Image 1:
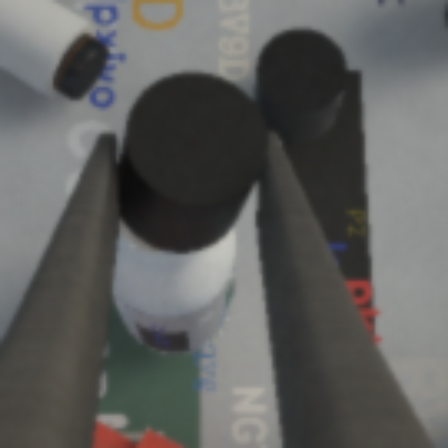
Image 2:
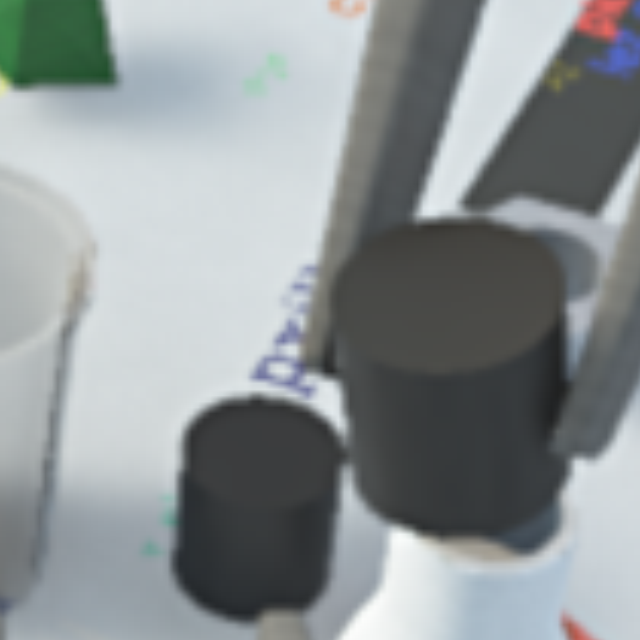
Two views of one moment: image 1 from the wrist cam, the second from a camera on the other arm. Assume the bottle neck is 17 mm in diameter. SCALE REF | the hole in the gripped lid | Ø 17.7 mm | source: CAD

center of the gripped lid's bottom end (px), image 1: (178, 191)
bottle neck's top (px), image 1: (159, 201)
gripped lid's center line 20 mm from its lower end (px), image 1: (196, 140)
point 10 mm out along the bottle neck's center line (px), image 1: (156, 183)
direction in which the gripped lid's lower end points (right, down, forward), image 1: [-0.13, 0.44, 0.89]
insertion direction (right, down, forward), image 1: [0.02, 0.36, 0.93]
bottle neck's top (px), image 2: (489, 508)
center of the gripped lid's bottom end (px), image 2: (461, 462)
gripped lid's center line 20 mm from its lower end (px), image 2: (448, 302)
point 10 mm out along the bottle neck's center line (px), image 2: (503, 430)
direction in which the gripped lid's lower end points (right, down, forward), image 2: [0.14, 0.68, 0.72]
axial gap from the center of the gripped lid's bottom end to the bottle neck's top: 4.6 mm
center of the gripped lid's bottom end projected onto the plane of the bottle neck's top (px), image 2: (455, 497)
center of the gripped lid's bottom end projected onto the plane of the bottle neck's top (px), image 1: (179, 200)
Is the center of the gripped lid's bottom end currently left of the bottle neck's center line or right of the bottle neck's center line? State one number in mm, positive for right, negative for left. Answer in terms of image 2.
-3.3
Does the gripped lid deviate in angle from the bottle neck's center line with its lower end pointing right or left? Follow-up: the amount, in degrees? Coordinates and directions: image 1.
left, 10°
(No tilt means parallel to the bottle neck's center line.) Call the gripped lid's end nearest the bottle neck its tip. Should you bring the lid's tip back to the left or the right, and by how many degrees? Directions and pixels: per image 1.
The right, 10°
